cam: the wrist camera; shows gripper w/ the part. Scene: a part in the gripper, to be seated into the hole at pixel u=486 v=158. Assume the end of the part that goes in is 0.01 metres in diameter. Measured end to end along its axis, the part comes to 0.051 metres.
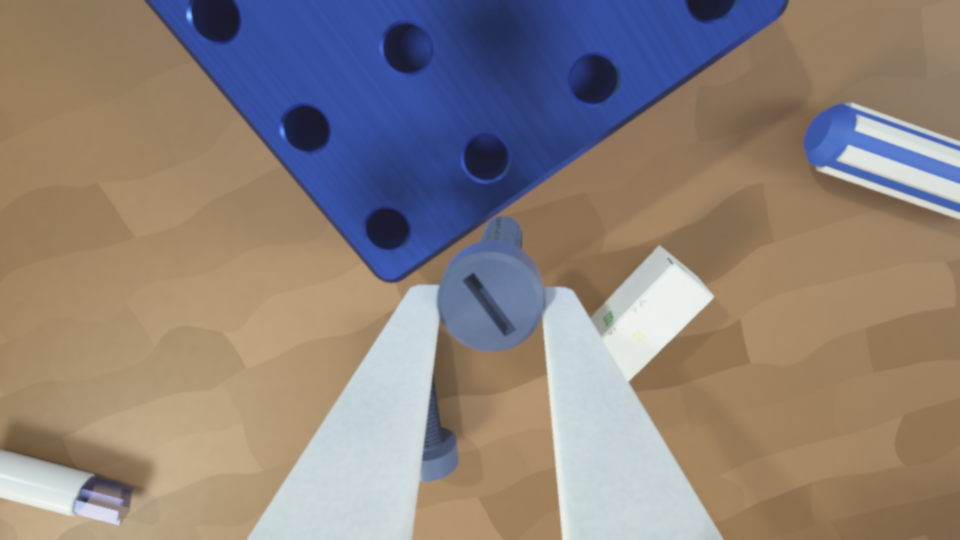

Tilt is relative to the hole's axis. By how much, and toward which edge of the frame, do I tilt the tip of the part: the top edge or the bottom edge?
3° toward the top edge
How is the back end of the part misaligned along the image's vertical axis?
Tilted up
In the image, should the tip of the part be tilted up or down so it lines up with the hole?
up
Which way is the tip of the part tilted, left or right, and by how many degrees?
Right, 3 degrees
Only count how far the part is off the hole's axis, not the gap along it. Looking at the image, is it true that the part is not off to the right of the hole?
No
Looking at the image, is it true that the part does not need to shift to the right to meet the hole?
Yes
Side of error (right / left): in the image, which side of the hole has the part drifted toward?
Right
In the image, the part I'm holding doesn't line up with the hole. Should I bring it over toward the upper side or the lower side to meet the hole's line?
upper
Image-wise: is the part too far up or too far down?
Too far down
